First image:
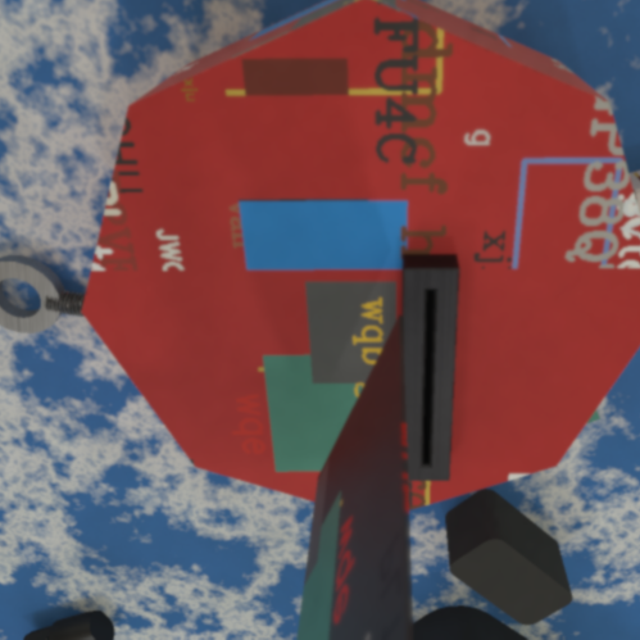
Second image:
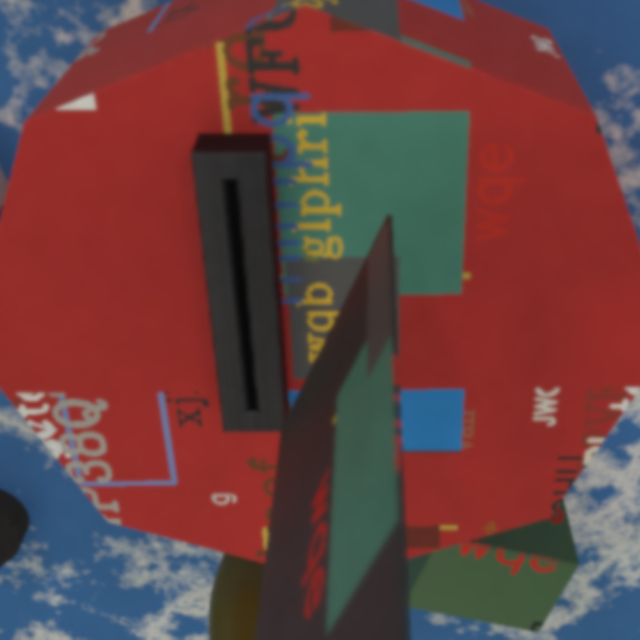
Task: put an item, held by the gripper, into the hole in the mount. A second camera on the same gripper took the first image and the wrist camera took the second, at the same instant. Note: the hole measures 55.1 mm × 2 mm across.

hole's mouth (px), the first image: (428, 385)
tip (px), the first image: (357, 401)
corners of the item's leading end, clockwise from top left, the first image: (396, 319), (400, 320), (322, 473), (319, 472)
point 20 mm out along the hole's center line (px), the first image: (432, 438)
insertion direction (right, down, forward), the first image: [0.01, -0.46, 0.89]
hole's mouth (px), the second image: (242, 305)
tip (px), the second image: (332, 328)
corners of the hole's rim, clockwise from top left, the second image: (224, 183), (236, 182), (257, 411), (247, 411)
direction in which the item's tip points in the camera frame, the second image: [-0.01, -0.46, 0.89]
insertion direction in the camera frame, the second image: [-0.01, -0.46, 0.89]
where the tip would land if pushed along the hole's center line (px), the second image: (334, 306)
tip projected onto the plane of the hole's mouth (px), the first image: (358, 384)

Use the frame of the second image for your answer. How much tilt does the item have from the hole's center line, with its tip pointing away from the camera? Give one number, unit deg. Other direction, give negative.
0

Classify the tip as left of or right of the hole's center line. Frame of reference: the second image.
right

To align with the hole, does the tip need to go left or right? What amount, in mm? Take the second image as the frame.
left, 18 mm

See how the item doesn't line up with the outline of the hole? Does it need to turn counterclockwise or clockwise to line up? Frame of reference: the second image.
counterclockwise

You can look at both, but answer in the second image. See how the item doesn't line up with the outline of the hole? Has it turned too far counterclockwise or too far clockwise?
clockwise
